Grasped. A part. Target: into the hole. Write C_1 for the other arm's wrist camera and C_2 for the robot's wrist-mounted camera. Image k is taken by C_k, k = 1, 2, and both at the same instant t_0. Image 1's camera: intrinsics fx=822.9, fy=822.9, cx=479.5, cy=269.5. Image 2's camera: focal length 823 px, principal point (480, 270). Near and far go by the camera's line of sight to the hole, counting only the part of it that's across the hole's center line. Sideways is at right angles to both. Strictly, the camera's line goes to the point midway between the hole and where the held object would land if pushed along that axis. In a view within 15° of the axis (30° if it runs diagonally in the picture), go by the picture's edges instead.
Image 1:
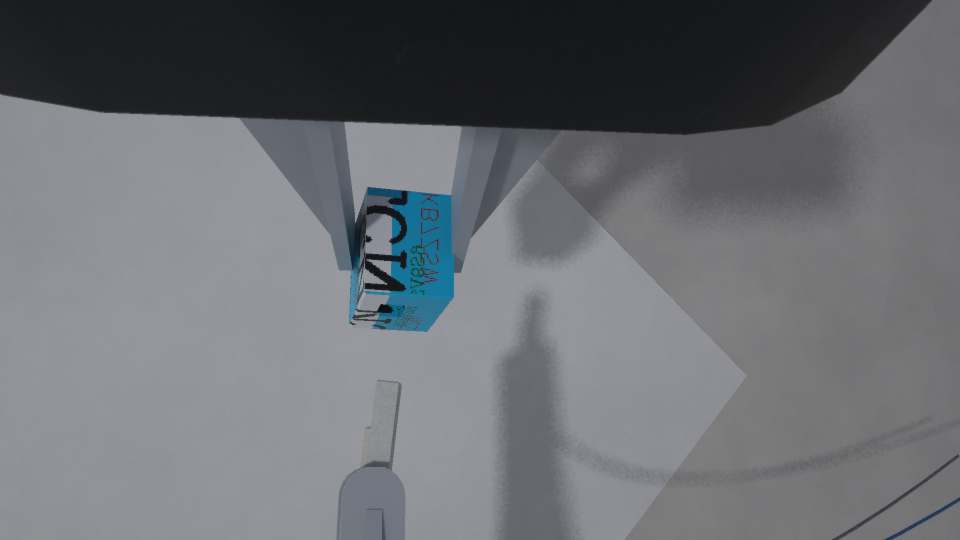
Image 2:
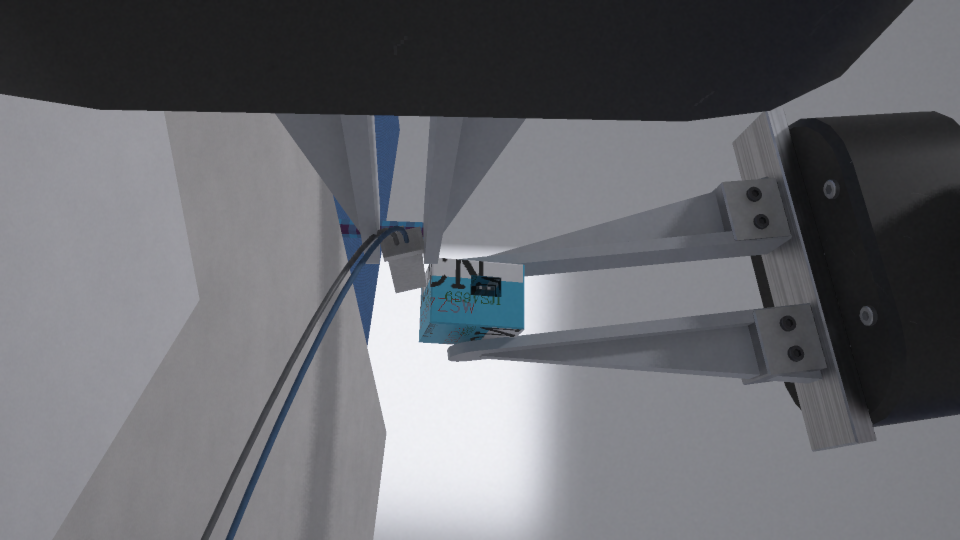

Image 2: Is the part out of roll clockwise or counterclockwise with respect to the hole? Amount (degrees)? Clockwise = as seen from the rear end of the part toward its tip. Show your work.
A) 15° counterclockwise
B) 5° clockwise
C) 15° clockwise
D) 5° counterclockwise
Across its tip, its midline runs from (393, 284) to (424, 277)
Matched to the hole, that would run from (393, 281) to (424, 281)
So it's rolled about 15° counterclockwise
So: A
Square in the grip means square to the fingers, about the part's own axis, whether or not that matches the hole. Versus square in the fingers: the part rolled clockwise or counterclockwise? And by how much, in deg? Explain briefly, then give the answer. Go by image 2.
Across its tip, its midline runs from (393, 284) to (424, 277)
Square in the fingers, that would run from (393, 281) to (424, 280)
So it's rolled about 12° counterclockwise
So: counterclockwise, 12°
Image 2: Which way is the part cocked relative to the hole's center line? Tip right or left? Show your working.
Tip at (409, 281)
20 mm back along its center line: (402, 244)
If it were straight, that would be at (420, 252)
The difference has a component of 20.0 px left
At about 5.03 px/mm, that's 20.0 / 5.03 = 4.0 mm
Its rear end leans asin(4.0 / 20) = 12° that way, so its tip points right
So: right
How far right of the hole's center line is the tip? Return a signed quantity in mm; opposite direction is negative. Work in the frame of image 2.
-15.9
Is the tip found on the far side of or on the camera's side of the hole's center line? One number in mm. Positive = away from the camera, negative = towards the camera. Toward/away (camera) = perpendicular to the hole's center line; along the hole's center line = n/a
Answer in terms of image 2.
-11.3
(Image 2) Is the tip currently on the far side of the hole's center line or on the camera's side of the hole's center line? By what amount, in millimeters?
camera's side, 11.3 mm
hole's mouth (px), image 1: (390, 310)
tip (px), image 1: (389, 381)
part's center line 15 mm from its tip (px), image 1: (380, 456)
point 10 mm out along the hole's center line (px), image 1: (389, 363)
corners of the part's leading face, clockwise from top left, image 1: (376, 379), (398, 381), (402, 383), (380, 381)
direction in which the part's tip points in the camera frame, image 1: [0.10, -0.98, 0.19]
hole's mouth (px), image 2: (486, 286)
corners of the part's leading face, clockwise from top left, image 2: (391, 275), (422, 268), (426, 287), (395, 294)
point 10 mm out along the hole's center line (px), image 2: (495, 273)
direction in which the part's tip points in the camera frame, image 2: [-0.01, 0.38, 0.92]
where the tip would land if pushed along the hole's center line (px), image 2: (404, 292)
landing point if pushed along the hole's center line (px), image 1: (390, 338)
